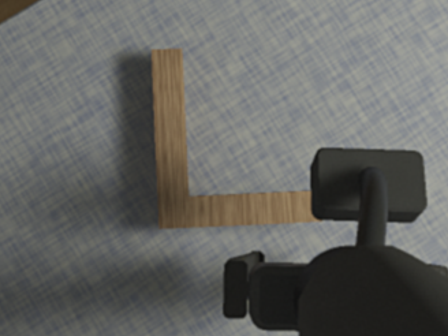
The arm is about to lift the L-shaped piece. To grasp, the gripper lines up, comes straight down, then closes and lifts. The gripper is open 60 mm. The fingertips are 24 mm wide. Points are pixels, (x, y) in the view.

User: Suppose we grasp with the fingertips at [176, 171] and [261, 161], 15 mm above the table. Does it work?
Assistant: No.
